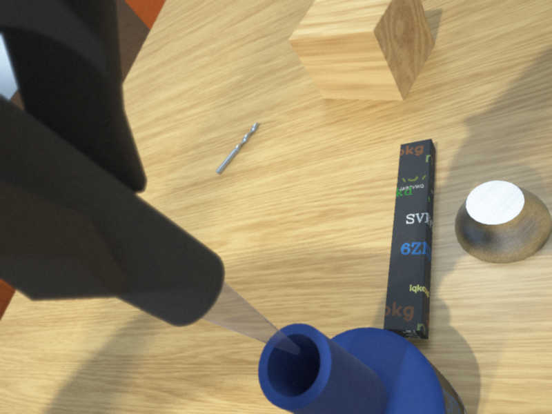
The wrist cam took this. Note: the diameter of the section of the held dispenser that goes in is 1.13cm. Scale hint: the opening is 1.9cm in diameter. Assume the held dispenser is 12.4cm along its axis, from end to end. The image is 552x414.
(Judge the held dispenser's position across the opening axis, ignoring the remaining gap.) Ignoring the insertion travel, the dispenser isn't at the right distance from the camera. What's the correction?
Move it farther from the camera.
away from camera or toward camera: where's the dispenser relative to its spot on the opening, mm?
toward camera, 0.8 mm
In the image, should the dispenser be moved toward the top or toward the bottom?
Bottom
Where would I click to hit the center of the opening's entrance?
(293, 364)
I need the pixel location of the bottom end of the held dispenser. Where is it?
(297, 351)
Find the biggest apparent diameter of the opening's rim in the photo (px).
64
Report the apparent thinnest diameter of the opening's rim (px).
52
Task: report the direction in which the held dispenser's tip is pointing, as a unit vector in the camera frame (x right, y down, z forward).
[0.51, 0.53, 0.67]
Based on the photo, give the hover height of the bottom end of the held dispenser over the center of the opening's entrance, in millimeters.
2.5
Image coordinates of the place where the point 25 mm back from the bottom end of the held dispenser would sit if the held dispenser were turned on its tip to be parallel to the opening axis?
(252, 323)
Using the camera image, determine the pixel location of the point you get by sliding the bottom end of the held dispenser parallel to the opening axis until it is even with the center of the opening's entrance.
(300, 353)
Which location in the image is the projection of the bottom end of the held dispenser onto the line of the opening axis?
(289, 361)
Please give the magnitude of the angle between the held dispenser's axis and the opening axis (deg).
0
